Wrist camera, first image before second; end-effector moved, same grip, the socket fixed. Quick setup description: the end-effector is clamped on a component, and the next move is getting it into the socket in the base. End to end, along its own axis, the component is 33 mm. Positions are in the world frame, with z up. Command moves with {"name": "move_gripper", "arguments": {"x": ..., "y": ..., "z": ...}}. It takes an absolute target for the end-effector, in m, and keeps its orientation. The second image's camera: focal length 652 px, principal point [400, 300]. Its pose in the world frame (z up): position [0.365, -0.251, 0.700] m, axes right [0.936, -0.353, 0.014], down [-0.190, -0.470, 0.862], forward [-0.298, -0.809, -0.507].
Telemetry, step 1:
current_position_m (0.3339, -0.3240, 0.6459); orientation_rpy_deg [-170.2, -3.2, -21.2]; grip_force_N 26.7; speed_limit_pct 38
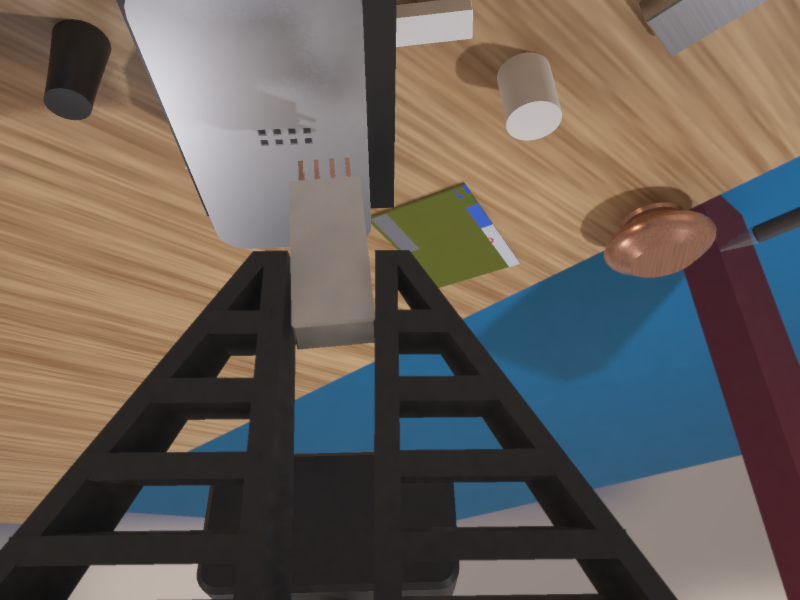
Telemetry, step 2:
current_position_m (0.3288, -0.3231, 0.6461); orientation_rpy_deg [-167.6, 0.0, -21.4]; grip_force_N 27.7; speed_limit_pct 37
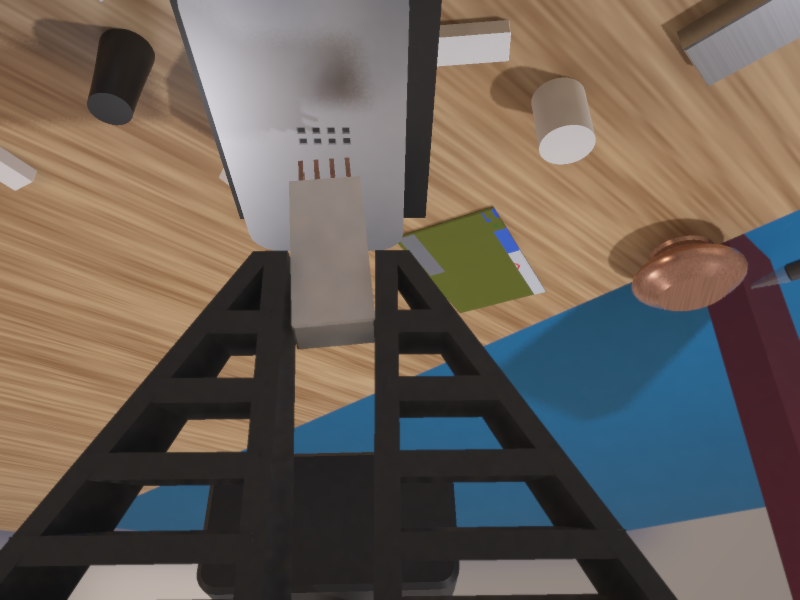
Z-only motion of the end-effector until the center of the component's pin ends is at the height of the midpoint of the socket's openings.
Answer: {"name": "move_gripper", "arguments": {"x": 0.3288, "y": -0.3231, "z": 0.6386}}
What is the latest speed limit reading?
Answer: 37%
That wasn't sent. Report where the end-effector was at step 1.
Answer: (0.3339, -0.3240, 0.6459)
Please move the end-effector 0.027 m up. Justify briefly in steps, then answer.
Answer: Now at (0.3288, -0.3231, 0.6461)
Move by (0.0000, 0.0000, 0.0270)
x: 0.3288 + 0.0000 = 0.3288
y: -0.3231 + 0.0000 = -0.3231
z: 0.6461 + 0.0270 = 0.6731
Final answer: {"name": "move_gripper", "arguments": {"x": 0.3288, "y": -0.3231, "z": 0.6731}}
